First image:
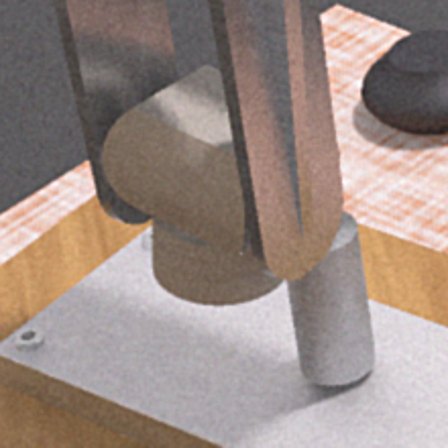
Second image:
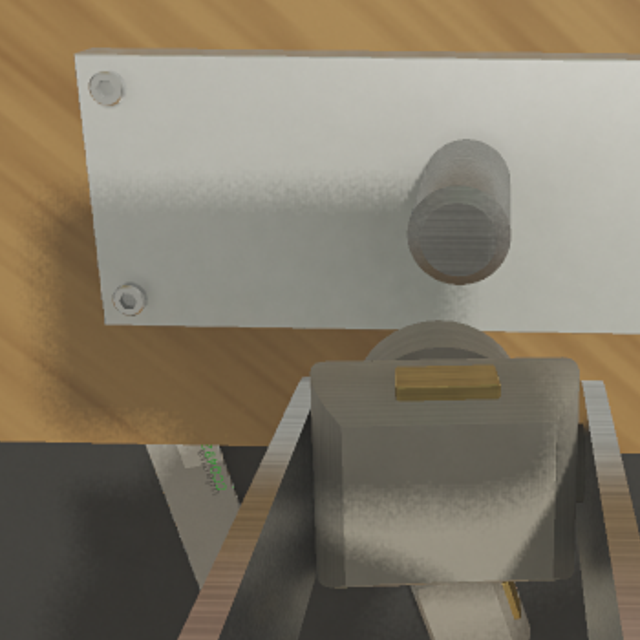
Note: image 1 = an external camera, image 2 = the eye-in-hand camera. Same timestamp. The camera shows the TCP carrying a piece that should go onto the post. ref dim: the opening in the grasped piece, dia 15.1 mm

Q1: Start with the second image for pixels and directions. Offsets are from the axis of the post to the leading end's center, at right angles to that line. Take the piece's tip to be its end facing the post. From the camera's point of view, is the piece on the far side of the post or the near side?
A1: The far side
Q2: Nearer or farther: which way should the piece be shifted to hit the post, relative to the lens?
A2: Nearer
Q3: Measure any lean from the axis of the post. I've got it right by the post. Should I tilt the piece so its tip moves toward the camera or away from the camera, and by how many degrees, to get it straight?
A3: Tip toward the camera, 6°
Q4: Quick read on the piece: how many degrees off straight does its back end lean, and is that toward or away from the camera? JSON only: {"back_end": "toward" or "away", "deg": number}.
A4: {"back_end": "toward", "deg": 6}
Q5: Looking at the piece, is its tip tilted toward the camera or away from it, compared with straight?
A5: away
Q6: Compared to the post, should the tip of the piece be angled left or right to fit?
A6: Right.
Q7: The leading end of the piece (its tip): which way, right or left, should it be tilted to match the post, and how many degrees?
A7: Right, 5°
